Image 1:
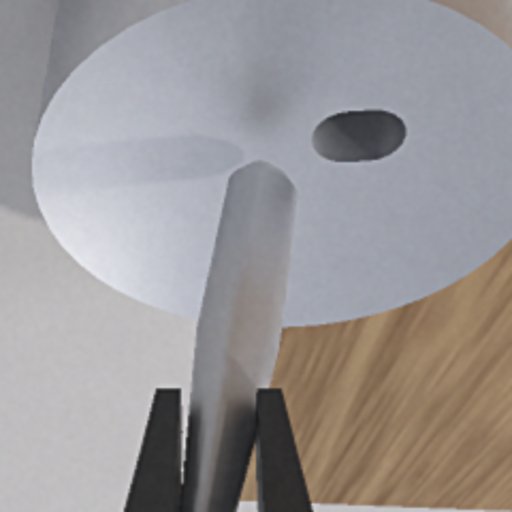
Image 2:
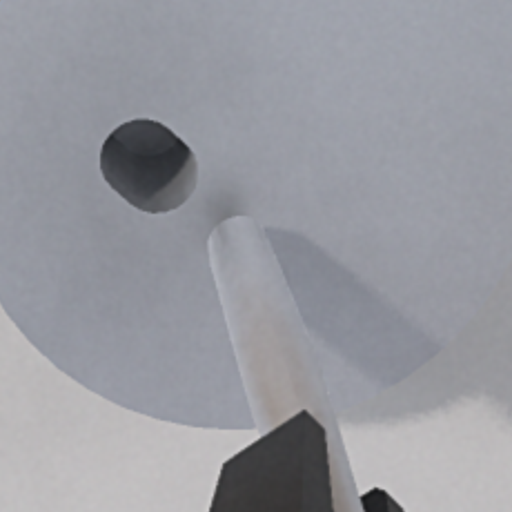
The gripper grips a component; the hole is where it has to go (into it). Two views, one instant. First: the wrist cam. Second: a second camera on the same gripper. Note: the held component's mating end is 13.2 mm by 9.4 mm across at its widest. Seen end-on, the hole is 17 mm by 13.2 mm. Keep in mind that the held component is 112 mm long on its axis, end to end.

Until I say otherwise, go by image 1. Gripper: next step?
Tilt the component's tail end 8 deg right and 6 deg farther from the camera, pivoting on its leading end. Twist it 35 deg counterclockwise, as seen from its tail end. Move the component 17.0 mm right. Then guide it straight in.

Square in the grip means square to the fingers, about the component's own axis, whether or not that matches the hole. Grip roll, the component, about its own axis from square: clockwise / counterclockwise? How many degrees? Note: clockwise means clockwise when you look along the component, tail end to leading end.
31 deg clockwise
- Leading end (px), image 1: (266, 175)
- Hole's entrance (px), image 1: (358, 137)
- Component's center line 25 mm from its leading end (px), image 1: (247, 283)
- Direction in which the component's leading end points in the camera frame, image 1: [0.15, -0.75, 0.65]
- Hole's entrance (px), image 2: (149, 166)
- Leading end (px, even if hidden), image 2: (234, 240)
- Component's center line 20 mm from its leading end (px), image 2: (260, 314)
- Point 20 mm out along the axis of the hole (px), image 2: (155, 206)
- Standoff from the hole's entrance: 6.6 mm
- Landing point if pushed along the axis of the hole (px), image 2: (229, 226)
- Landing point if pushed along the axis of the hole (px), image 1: (265, 148)

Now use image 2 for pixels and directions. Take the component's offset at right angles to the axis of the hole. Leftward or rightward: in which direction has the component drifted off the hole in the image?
Rightward
